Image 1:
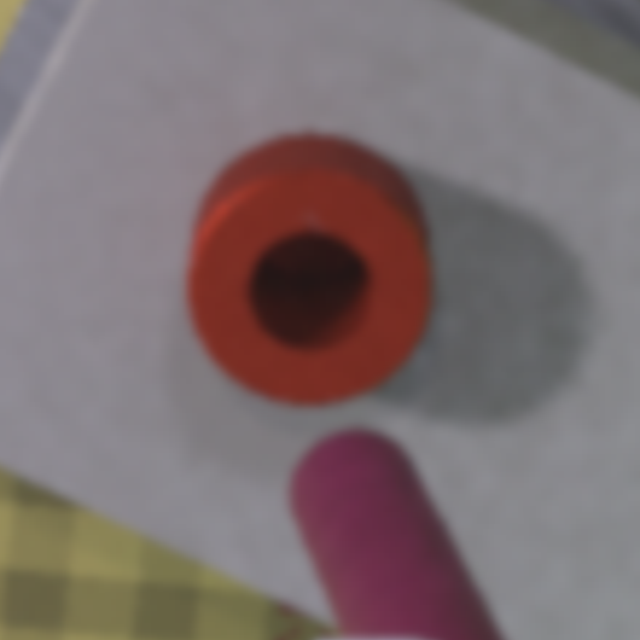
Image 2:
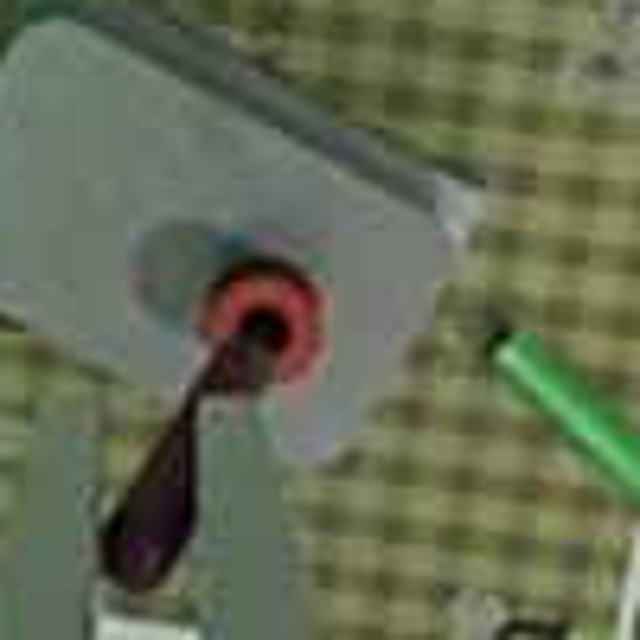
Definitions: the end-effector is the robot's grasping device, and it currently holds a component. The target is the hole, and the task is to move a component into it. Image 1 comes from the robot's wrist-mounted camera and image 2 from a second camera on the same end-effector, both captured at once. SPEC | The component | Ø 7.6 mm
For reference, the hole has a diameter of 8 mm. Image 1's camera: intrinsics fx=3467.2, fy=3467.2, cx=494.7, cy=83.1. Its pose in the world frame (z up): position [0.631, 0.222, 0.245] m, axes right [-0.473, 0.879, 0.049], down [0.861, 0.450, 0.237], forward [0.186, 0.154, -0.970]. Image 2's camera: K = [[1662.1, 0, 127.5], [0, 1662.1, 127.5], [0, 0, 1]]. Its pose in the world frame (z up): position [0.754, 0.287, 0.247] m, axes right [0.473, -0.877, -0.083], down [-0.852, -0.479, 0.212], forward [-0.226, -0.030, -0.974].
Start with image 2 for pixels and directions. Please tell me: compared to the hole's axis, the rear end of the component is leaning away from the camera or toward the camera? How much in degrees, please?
Toward, 2°
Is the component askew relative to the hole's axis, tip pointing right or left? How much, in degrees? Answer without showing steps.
Right, 9°
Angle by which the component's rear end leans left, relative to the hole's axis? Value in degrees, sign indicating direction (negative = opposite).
9
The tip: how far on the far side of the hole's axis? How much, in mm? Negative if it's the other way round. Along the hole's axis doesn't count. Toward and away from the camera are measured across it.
-4.3
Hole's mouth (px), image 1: (310, 291)
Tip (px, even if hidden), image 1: (350, 484)
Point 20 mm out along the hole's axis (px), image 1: (309, 393)
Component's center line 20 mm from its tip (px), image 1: (417, 628)
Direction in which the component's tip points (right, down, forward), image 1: [-0.21, -0.26, 0.94]
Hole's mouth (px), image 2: (263, 332)
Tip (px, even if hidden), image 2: (243, 362)
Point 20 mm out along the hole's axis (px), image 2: (262, 387)
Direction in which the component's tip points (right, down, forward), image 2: [0.24, -0.18, 0.95]
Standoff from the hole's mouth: 23.4 mm
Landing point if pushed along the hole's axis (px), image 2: (246, 301)
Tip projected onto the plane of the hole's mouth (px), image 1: (347, 356)
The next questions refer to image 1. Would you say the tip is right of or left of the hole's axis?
Right
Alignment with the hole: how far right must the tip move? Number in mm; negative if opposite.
-2.3
